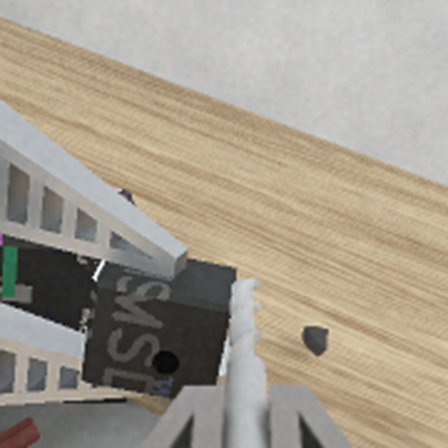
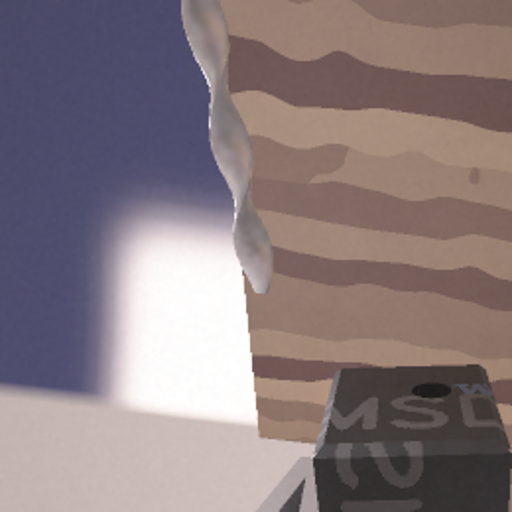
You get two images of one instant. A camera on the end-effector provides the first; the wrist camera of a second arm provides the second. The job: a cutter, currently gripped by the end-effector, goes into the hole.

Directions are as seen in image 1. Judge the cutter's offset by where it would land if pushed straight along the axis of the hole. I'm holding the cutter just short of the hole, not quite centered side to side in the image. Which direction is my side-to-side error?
Rightward.

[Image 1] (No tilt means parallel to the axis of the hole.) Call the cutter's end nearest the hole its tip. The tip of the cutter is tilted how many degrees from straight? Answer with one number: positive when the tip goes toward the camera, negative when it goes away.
-4°

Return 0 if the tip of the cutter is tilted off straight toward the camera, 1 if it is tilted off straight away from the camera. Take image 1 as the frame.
1

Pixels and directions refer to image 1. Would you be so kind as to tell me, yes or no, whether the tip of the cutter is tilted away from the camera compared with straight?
Yes

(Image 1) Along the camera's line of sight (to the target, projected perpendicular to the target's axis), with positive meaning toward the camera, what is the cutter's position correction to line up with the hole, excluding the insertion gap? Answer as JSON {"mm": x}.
{"mm": -18.2}

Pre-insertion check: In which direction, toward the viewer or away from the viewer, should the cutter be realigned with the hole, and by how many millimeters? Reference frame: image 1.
Away from the viewer, 18.2 mm

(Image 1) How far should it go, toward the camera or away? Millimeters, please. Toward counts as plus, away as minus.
-18.2 mm
